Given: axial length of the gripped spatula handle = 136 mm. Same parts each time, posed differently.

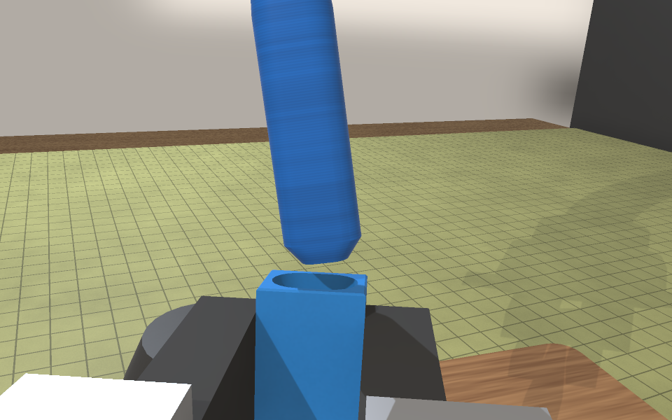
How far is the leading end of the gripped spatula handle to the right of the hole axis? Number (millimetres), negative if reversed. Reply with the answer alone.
1.9

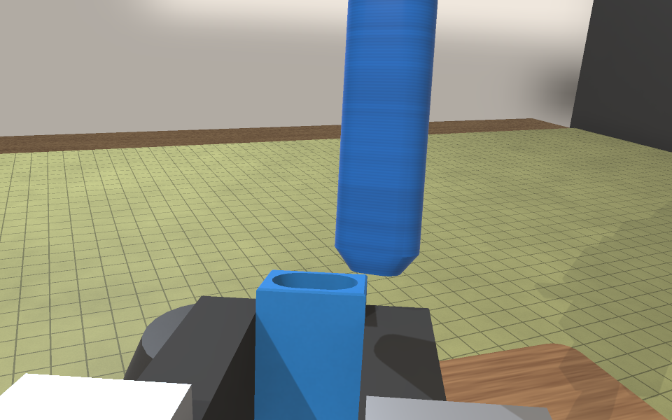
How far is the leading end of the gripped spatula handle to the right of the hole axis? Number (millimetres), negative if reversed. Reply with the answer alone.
11.4

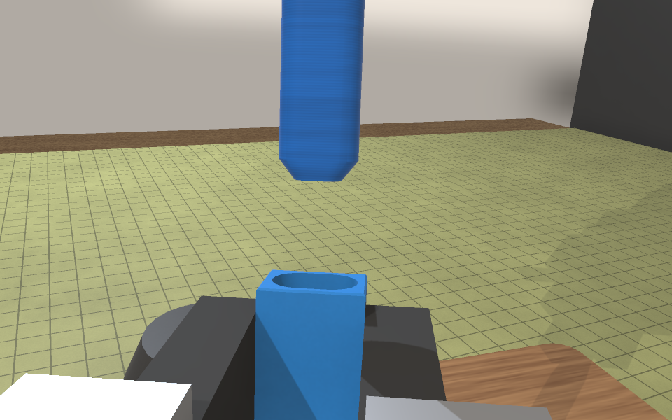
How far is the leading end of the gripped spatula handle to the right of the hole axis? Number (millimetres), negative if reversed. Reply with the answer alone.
0.0

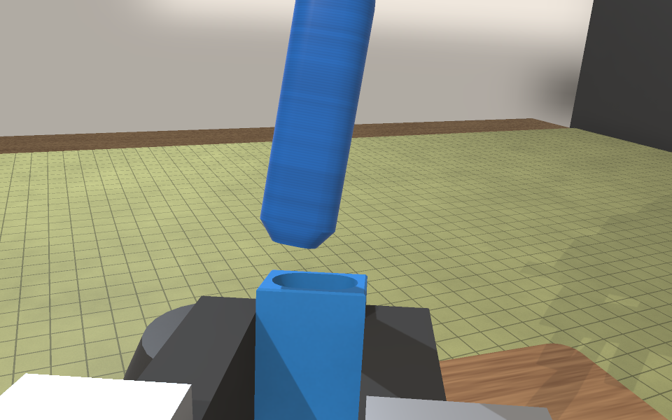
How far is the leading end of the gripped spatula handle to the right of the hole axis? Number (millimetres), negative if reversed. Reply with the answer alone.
-4.4

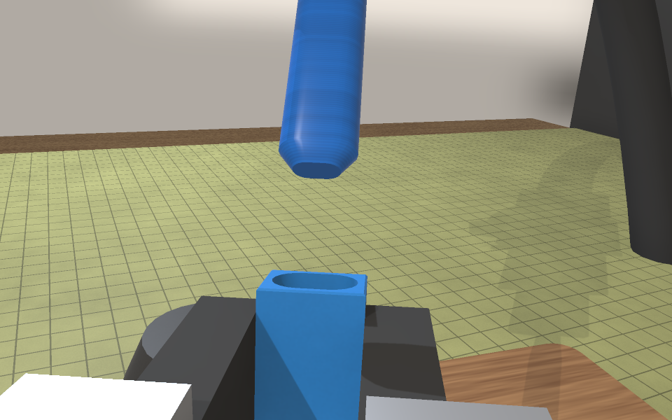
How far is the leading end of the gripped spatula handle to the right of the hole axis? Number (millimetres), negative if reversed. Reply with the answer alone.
-0.3

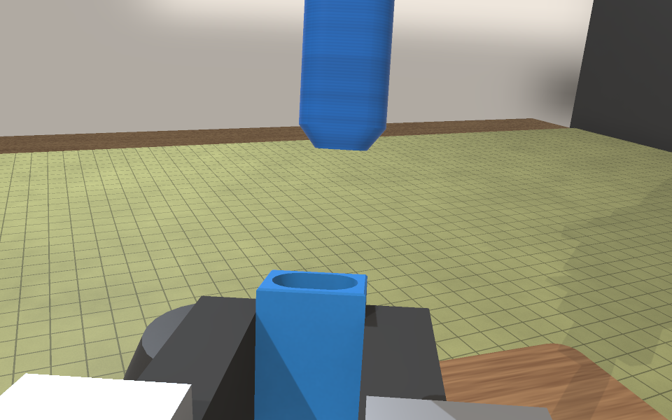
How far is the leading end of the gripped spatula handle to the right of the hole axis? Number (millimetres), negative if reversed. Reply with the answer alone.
4.1
